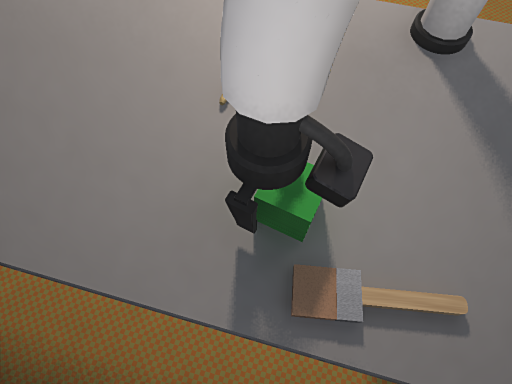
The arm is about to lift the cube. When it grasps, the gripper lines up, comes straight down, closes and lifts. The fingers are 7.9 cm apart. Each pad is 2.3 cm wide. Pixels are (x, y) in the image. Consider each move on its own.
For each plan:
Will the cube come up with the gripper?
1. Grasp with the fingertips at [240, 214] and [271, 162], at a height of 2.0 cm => No.
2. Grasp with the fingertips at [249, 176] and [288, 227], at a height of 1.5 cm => No.
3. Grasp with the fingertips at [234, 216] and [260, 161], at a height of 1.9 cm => No.
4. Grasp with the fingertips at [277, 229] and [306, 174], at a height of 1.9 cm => Yes.
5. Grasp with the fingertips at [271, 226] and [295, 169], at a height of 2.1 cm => Yes.
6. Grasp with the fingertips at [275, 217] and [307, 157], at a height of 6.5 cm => No.
